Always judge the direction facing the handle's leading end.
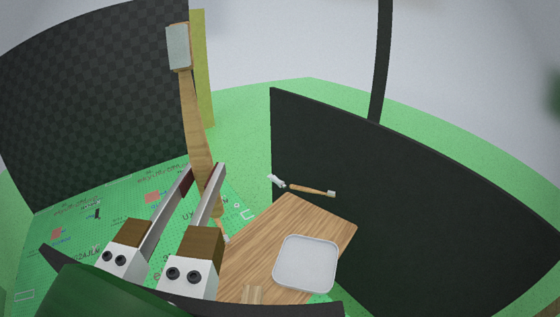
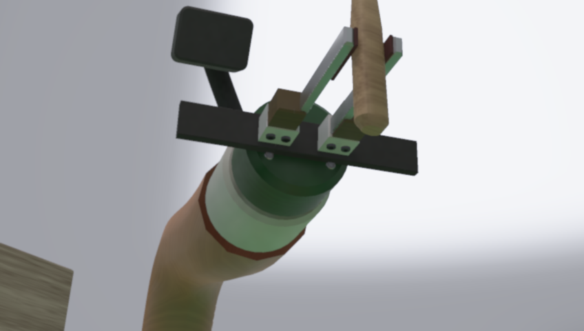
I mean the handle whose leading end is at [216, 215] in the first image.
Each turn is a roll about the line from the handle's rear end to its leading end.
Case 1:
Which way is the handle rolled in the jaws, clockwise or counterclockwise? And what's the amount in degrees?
clockwise, 13°

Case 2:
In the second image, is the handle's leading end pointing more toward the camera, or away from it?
toward

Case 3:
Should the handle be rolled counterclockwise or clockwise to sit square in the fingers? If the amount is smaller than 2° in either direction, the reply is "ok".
counterclockwise
